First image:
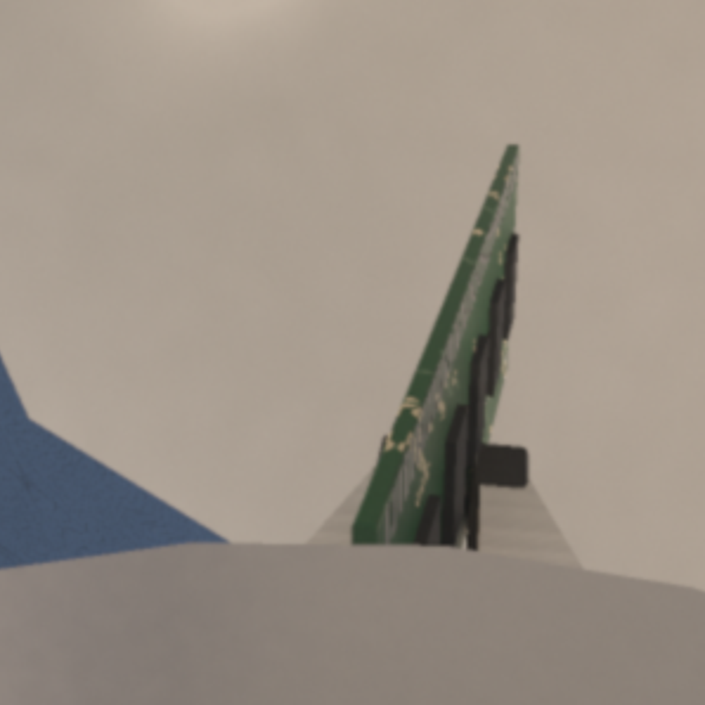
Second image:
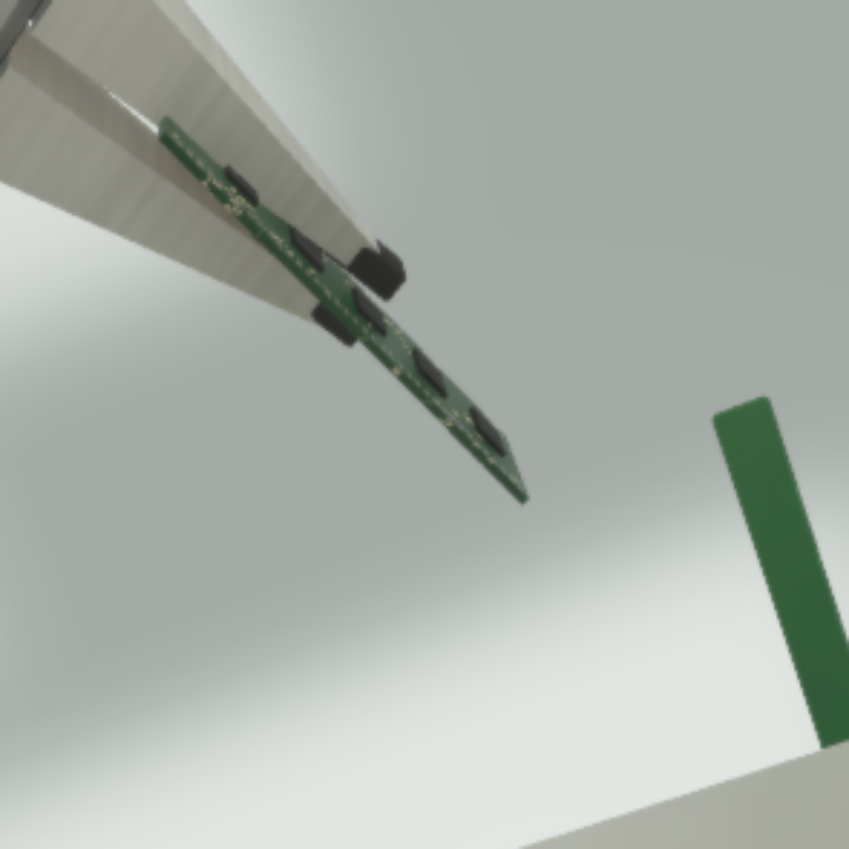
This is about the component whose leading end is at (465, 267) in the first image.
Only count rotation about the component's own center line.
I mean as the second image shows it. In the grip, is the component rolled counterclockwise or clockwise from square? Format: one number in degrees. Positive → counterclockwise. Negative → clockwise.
-6

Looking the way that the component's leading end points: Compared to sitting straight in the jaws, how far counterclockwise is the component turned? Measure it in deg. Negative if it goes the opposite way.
6

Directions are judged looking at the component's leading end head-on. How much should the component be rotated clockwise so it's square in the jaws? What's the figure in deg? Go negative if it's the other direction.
-6
